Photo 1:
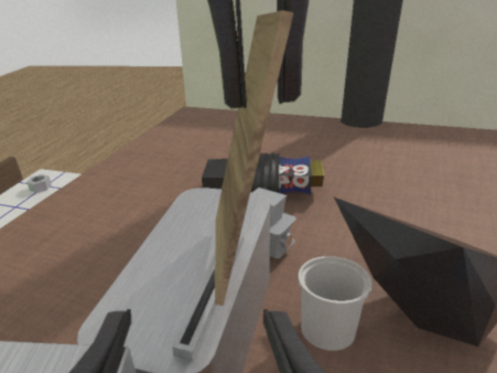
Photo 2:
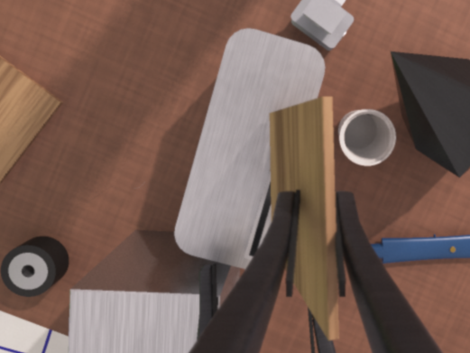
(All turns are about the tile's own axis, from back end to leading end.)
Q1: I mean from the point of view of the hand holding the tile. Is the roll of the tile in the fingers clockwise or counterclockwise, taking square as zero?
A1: counterclockwise
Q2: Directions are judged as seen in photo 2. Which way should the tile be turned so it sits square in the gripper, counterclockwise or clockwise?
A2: clockwise
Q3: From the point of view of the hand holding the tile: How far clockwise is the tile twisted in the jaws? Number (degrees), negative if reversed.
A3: -2
